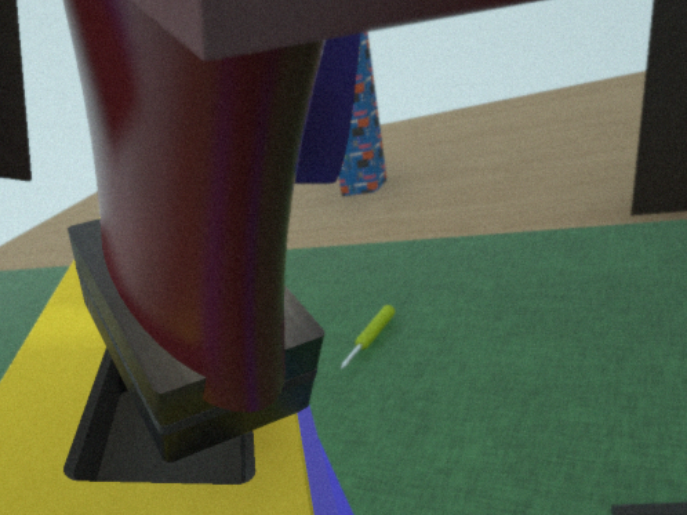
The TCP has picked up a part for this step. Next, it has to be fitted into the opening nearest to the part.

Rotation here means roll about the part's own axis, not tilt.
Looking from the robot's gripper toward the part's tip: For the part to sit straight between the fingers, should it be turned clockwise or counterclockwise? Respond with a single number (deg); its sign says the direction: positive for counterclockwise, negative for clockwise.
-27

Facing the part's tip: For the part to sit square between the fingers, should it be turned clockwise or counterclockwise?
Counterclockwise
